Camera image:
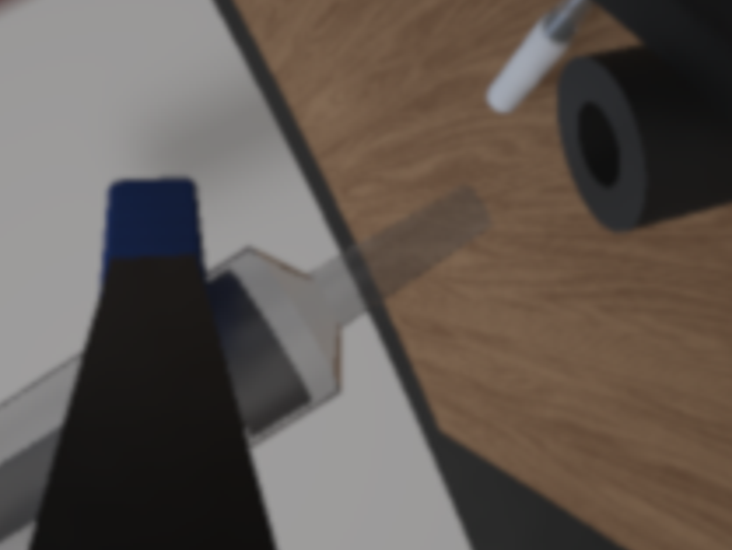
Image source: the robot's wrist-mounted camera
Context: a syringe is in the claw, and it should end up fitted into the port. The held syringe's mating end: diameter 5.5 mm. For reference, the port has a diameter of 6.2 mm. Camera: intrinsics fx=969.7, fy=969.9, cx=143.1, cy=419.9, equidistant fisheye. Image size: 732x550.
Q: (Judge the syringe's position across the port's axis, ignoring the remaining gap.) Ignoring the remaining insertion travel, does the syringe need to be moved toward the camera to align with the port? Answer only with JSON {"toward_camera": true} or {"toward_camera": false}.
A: {"toward_camera": true}

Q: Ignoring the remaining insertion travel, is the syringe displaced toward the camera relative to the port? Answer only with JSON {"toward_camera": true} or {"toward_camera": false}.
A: {"toward_camera": false}

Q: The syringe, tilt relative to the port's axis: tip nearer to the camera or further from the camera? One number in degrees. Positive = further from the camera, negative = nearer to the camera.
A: 0

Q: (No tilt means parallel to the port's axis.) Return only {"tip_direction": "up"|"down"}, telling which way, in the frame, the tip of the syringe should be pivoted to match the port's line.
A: {"tip_direction": "down"}

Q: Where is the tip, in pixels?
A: (476, 206)

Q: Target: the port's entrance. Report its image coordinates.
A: (598, 145)

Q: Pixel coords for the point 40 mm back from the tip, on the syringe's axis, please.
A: (89, 447)

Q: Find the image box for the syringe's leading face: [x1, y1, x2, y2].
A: [462, 184, 491, 227]

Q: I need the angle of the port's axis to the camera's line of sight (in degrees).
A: 64°

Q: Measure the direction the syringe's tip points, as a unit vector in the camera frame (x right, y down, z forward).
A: [0.84, -0.53, -0.11]

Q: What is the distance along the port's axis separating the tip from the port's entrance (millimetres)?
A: 3 mm

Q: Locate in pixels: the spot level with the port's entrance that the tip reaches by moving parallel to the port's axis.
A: (511, 197)

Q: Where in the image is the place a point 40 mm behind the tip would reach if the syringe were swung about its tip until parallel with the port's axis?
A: (34, 330)
